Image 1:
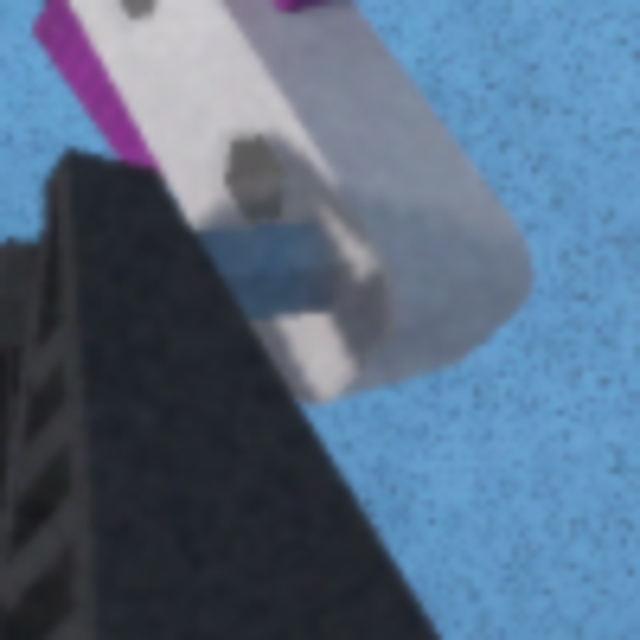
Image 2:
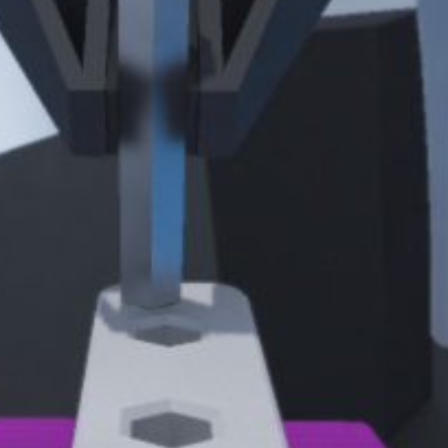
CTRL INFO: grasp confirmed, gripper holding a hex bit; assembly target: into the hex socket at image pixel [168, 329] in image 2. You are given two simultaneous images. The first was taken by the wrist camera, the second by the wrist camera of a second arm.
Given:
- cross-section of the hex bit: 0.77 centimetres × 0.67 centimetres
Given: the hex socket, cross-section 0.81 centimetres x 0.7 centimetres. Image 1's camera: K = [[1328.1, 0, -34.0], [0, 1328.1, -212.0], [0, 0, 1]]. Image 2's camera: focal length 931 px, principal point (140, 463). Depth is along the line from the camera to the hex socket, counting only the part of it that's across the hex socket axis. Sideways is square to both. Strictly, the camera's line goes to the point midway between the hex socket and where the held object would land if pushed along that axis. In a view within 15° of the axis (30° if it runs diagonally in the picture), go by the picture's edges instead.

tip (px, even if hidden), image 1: (312, 266)
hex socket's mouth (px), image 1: (247, 180)
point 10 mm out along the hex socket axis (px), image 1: (154, 196)
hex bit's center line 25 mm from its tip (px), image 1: (41, 290)
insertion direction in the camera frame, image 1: [0.86, 0.03, 0.51]
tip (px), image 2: (151, 297)
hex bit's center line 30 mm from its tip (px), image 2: (153, 10)
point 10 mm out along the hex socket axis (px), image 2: (170, 236)
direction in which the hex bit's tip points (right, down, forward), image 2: [0.00, 0.83, 0.56]
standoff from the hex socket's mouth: 0 mm
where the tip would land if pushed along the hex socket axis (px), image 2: (151, 301)
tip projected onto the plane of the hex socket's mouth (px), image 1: (316, 265)
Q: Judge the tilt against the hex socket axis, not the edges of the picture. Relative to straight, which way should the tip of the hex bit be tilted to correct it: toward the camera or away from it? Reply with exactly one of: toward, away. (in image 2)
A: toward
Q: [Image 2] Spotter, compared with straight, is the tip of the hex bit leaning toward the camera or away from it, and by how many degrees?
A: Away from the camera, 6°
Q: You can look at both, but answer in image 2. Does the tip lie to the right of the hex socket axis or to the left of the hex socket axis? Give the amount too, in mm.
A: left, 2 mm
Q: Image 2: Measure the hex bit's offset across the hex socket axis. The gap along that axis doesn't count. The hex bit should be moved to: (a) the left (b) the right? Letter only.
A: b
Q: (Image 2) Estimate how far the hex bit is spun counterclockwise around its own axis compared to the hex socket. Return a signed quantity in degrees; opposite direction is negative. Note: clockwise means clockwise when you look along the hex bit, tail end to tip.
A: 0
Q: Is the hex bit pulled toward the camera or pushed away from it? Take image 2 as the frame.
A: pushed
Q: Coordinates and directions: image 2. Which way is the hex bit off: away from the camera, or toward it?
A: away
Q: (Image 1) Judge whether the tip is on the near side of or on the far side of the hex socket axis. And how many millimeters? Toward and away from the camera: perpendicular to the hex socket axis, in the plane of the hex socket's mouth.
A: near side, 6 mm
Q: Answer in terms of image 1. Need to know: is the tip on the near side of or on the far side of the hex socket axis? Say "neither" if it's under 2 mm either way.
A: near side
